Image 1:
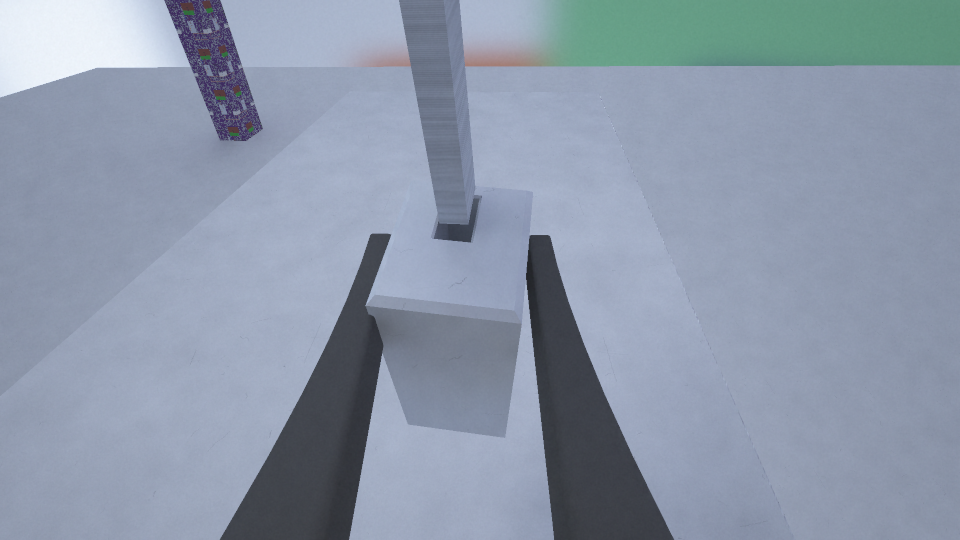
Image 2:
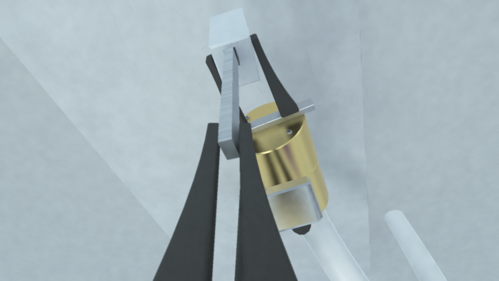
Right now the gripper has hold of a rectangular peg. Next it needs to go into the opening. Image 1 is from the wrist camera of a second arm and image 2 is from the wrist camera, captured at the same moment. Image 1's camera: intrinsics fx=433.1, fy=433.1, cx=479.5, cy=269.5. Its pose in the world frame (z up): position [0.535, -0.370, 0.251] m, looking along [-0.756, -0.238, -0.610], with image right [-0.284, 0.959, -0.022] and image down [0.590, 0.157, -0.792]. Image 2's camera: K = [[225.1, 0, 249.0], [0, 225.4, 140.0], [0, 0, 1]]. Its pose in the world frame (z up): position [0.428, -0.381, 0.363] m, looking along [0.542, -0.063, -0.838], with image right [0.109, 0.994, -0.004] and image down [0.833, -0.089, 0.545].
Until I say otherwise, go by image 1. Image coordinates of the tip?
[458, 204]
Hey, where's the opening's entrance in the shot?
[457, 216]
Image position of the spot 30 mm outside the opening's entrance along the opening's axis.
[450, 72]
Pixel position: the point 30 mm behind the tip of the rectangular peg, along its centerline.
[438, 56]
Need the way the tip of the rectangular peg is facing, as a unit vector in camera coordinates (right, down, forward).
[0.06, 0.64, 0.77]
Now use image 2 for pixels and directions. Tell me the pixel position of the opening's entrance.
[232, 58]
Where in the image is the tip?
[231, 56]
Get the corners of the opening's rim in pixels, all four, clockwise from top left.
[224, 50], [234, 47], [240, 65], [230, 68]
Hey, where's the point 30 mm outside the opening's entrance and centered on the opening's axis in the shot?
[235, 81]
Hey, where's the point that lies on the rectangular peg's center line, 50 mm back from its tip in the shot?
[230, 100]
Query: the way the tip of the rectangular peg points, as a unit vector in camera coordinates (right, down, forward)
[-0.05, -0.71, 0.70]
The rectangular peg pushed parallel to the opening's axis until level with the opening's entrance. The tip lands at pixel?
[231, 55]
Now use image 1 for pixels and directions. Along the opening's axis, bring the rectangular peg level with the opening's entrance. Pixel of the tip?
[458, 209]
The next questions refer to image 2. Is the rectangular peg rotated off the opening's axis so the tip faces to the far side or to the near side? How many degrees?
Near side, 1°
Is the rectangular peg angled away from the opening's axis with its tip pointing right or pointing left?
Right
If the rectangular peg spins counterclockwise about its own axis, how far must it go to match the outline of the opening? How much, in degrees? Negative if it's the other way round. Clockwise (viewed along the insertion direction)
-1
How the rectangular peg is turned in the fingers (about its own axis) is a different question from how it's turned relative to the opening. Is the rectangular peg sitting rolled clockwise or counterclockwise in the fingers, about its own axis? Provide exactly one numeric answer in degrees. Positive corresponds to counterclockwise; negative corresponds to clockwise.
17
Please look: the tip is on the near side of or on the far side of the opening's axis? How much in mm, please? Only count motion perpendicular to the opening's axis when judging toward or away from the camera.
Near side, 1.9 mm
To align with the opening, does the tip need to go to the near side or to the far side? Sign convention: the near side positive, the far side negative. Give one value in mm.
-1.9
